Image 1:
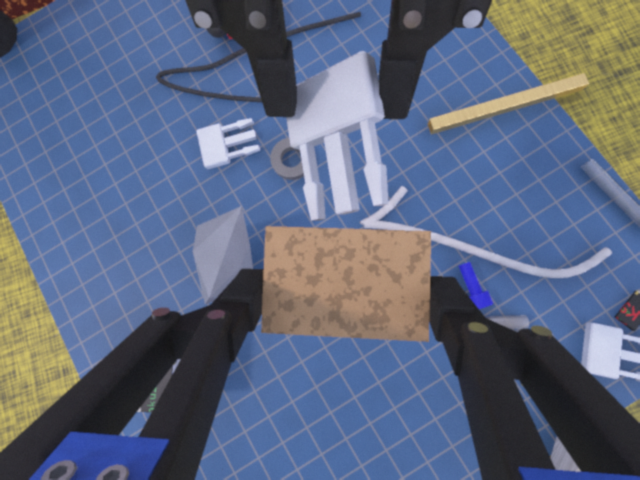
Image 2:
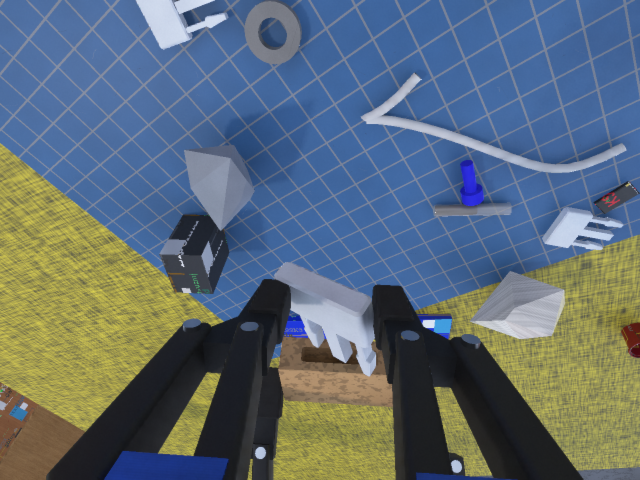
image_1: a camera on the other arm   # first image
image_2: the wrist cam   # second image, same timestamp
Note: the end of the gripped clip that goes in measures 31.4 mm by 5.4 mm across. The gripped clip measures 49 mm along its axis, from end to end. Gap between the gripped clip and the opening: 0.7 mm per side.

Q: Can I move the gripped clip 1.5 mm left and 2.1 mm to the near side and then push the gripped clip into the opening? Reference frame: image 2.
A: Not yet. That move goes the wrong way. Tilt the gripped clip's back end 11 degrees right, pivoting on its tip. Roll it 31 degrees counterclockwise, as seen from its back end. Shift the gripped clip 1.5 mm left and 2.1 mm to the far side. Then push it straight in.
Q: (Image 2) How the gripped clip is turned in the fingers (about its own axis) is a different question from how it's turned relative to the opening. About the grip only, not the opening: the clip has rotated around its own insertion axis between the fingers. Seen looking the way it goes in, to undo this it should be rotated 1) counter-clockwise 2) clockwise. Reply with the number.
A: 1
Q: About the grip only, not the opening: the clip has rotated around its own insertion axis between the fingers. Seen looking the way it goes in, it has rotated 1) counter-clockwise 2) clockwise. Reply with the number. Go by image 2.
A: 2
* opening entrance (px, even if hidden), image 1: (343, 229)
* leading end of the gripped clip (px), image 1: (348, 212)
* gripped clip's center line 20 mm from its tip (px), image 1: (338, 155)
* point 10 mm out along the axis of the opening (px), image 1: (344, 201)
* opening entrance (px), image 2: (339, 356)
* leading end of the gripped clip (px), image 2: (343, 354)
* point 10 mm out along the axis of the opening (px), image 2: (340, 344)
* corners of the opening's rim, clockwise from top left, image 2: (302, 346), (377, 350), (378, 365), (300, 361)
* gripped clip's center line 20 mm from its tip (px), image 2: (334, 330)
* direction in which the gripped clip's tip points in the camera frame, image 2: [0.21, 0.68, 0.70]
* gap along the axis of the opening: 5.7 mm
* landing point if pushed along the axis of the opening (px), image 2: (342, 361)
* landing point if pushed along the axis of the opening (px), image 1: (347, 229)
